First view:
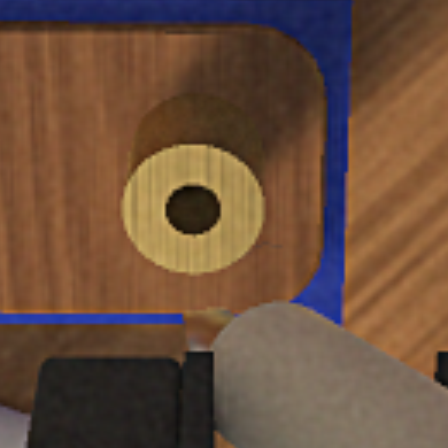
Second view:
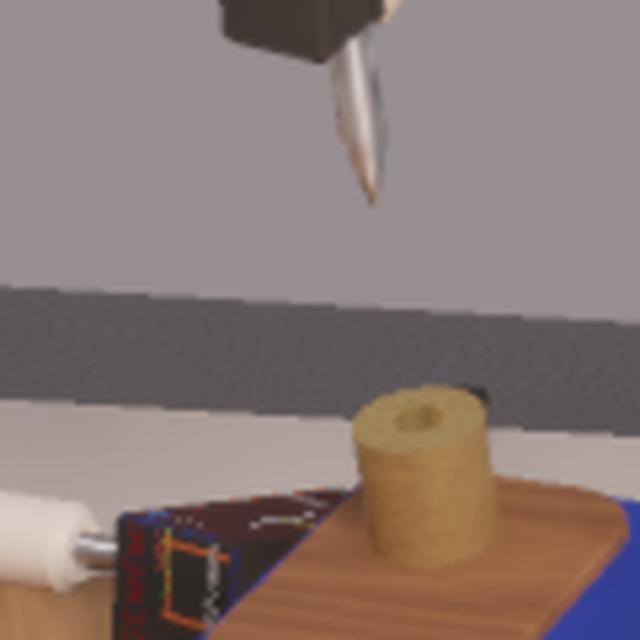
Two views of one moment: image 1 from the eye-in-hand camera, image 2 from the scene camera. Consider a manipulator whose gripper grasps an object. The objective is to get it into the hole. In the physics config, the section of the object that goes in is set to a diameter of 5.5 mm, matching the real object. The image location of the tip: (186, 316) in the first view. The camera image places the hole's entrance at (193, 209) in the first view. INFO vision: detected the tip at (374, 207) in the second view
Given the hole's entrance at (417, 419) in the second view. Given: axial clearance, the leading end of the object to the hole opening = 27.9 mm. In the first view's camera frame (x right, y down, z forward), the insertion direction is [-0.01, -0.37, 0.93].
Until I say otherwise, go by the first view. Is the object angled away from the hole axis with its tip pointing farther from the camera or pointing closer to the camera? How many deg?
Farther, 15.2°
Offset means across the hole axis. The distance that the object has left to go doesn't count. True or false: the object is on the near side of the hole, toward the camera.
True
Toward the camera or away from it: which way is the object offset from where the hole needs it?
Toward
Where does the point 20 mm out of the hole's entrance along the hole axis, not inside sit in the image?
(187, 291)
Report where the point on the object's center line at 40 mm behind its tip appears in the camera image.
(354, 434)
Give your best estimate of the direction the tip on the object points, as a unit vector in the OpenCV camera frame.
[-0.37, -0.13, 0.92]
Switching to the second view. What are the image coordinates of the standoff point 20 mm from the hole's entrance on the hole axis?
(394, 269)
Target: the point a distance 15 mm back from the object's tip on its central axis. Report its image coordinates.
(355, 79)
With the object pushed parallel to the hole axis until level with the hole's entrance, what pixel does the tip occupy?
(407, 417)
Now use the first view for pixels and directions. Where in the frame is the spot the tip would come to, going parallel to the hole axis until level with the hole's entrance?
(194, 198)
